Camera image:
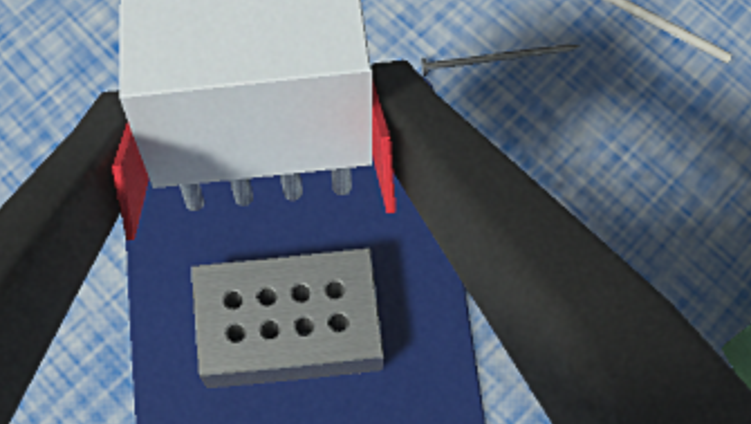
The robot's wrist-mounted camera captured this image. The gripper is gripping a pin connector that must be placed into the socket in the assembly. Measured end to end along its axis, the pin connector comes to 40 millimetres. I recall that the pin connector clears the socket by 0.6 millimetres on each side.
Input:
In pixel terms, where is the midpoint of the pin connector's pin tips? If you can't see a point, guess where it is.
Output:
(266, 173)
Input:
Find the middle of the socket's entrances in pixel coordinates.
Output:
(285, 311)
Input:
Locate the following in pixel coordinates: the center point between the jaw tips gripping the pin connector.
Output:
(256, 108)
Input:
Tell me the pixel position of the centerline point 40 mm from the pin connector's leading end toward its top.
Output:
(241, 30)
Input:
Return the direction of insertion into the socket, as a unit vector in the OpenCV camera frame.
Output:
[-0.02, 0.42, 0.91]
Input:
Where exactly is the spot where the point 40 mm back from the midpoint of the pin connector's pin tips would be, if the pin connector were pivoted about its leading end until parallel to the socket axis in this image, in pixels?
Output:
(246, 58)
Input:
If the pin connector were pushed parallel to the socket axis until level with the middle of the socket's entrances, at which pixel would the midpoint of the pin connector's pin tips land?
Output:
(291, 305)
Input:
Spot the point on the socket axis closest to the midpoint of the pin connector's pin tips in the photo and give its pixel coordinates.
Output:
(258, 180)
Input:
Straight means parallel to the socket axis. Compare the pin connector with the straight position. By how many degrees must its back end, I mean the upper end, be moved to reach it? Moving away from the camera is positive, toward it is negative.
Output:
-6°
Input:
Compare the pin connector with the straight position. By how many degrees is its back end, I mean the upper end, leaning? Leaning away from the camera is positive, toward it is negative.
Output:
+6°
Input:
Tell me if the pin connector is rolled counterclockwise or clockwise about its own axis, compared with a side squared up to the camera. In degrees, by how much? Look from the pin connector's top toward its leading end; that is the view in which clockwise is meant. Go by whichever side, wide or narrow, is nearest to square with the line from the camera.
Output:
clockwise, 5 deg
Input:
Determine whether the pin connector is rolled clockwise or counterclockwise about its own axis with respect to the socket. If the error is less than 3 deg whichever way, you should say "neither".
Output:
neither
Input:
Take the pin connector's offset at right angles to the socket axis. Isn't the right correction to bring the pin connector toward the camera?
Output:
Yes
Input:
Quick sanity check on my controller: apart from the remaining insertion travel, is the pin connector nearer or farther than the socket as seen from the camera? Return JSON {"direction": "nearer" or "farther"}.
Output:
{"direction": "farther"}
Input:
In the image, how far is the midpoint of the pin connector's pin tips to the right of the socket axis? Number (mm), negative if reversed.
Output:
2
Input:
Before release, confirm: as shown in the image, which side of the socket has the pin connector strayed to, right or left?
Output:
Right
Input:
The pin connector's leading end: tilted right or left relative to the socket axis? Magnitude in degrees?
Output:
0 deg
